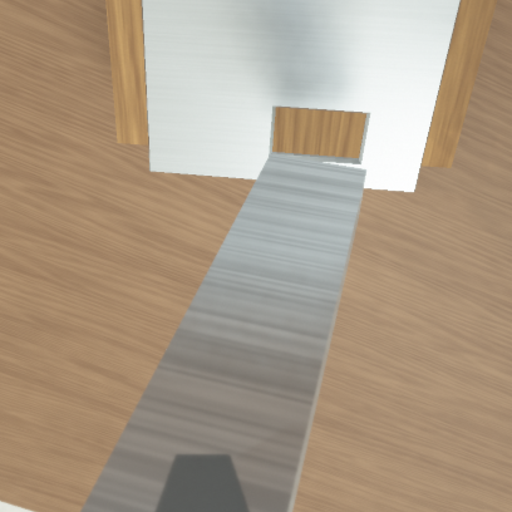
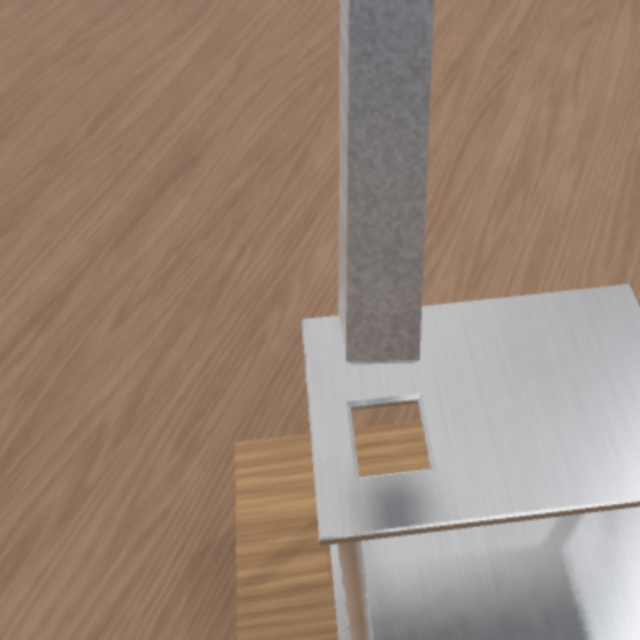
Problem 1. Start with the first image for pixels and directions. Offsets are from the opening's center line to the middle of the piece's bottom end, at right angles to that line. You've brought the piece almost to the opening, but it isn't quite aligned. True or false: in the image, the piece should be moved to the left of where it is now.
False

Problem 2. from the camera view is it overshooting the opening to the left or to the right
to the left

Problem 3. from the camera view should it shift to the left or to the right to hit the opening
to the right

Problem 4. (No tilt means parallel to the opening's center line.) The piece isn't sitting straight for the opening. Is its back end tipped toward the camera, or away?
Toward

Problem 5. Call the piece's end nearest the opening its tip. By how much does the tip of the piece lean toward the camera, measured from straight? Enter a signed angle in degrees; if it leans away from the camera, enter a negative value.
-8°

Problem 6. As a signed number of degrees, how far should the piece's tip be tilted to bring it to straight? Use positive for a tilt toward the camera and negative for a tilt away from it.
+8°

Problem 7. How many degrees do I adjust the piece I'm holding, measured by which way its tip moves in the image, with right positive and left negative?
-9°
